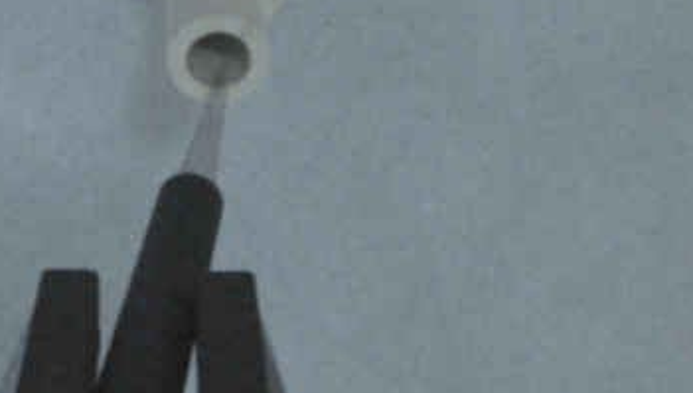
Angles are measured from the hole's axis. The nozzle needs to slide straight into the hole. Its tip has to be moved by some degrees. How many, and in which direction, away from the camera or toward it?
5 degrees, toward the camera.
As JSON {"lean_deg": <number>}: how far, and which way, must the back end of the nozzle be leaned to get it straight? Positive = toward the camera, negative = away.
{"lean_deg": -5}
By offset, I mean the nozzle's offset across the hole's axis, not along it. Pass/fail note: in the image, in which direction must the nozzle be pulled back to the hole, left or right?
Left
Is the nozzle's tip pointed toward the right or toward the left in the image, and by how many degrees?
Toward the right, 9°
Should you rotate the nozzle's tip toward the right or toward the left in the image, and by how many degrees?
Toward the left, 9°
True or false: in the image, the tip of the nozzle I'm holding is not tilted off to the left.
True
